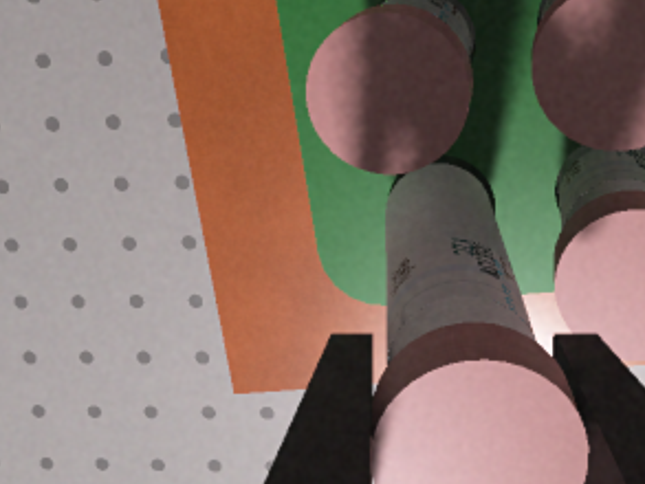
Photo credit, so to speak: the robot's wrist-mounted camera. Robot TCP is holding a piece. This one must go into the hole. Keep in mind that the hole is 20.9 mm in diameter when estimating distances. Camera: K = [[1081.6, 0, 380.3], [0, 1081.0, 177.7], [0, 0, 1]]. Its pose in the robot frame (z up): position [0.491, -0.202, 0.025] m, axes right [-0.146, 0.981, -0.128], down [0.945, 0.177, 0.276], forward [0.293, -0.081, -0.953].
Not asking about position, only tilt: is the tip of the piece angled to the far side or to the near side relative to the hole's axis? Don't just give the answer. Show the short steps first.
Tip at (438, 213)
50 mm back along its center line: (456, 321)
If it were straight, that would be at (410, 321)
The difference has a component of 10.8 px to the near side
At about 6.54 px/mm, that's 10.8 / 6.54 = 1.7 mm
Its tail end leans asin(1.7 / 50) = 2° that way, so its tip points to the far side
Answer: Far side

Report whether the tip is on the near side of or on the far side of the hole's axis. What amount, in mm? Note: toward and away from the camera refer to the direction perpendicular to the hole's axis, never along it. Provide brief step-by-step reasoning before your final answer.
Tip at (438, 213), hole at (441, 207)
Gap along the axis ≈ 7.8 mm
Pushed straight in, it lands at (441, 200)
Its miss has a component of 6.7 px to the near side
Scale that way ≈ 4.95 px/mm
Offset = 6.7 / 4.95 = 1.4 mm
Answer: 1.4 mm to the near side

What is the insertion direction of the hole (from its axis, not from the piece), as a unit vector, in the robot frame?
[0.00, 0.00, -1.00]

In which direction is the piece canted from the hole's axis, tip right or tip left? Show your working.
Tip at (438, 213)
50 mm back along its center line: (456, 321)
If it were straight, that would be at (410, 321)
The difference has a component of 44.1 px right
At about 7.13 px/mm, that's 44.1 / 7.13 = 6.2 mm
Its tail end leans asin(6.2 / 50) = 7° that way, so its tip points left
Answer: Left

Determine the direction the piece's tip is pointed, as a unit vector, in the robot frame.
[0.02, -0.13, -0.99]

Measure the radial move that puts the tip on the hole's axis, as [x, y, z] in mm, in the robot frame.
[1.4, 0.2, 0.0]

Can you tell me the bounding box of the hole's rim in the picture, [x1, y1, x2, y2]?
[387, 155, 495, 258]
